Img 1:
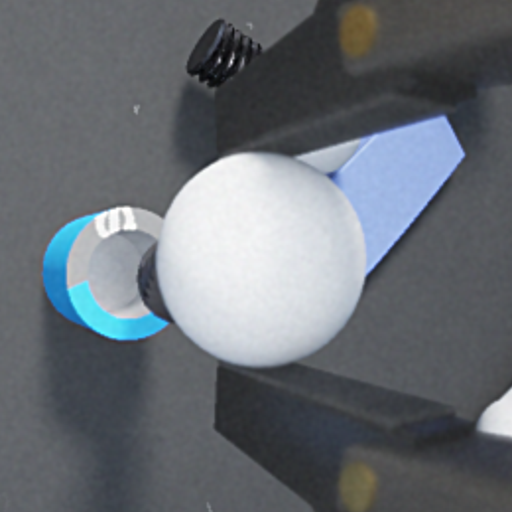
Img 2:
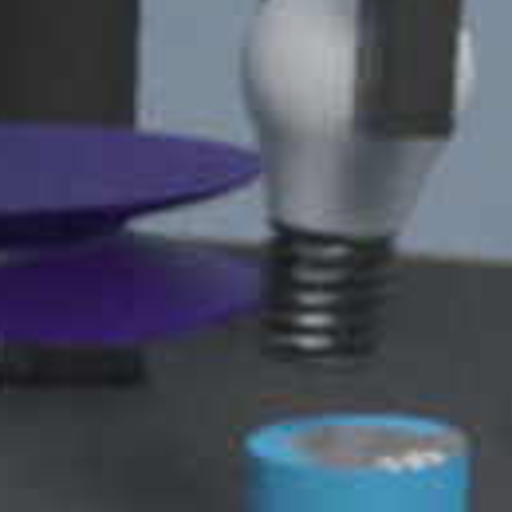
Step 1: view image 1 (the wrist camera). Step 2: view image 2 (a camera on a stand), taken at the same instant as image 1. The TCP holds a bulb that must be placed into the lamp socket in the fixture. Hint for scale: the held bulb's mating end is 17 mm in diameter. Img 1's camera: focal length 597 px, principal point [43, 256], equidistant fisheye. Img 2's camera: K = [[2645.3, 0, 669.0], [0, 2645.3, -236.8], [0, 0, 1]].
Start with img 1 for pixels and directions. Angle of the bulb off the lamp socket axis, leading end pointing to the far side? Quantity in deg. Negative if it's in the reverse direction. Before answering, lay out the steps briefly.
Leading end at [177, 279]
30 mm back along its center line: [245, 263]
If it were straight, that would be at [261, 286]
The difference has a component of 16.8 px to the near side
At about 5.88 px/mm, that's 16.8 / 5.88 = 2.9 mm
Its rear end leans asin(2.9 / 30) = 6° that way, so its leading end points to the far side
=> 6
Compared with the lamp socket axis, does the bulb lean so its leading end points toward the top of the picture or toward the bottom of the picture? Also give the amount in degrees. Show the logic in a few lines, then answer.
Leading end at [177, 279]
30 mm back along its center line: [245, 263]
If it were straight, that would be at [261, 286]
The difference has a component of 21.1 px toward the top of the picture
At about 7.05 px/mm, that's 21.1 / 7.05 = 3.0 mm
Its rear end leans asin(3.0 / 30) = 6° that way, so its leading end points toward the bottom of the picture
=> down, 6°
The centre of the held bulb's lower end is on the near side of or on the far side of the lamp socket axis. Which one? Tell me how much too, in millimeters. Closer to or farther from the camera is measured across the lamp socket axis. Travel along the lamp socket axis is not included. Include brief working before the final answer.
Img 1: leading end at [177, 279], lamp socket at [130, 273]
Img 2: leading end at [315, 350], lamp socket at [358, 442]
Let g be the gap along the axis, d the offset away from img 1's camera, and s the offset downward in img 1
s ≈ 0.5 mm
In img 1 it looks 9.1 mm out along the axis: 0.33 g + 0.94 d - 0.01 s = 9.1
In img 2 it looks 11.0 mm out along the axis: 0.97 g - 0.06 d + 0.23 s = 11.0
Solving: g = 11.6 mm, d = 5.6 mm
=> far side, 5.6 mm
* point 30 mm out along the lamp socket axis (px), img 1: [193, 278]
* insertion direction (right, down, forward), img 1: [-0.19, 0.00, 0.98]
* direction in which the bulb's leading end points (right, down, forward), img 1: [-0.10, 0.11, 0.99]
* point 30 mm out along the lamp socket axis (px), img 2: [364, 200]
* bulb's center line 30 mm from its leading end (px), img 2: [350, 112]
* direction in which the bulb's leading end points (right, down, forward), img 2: [-0.15, 0.99, 0.05]
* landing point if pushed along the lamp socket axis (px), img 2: [313, 444]
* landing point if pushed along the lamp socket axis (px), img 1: [155, 277]
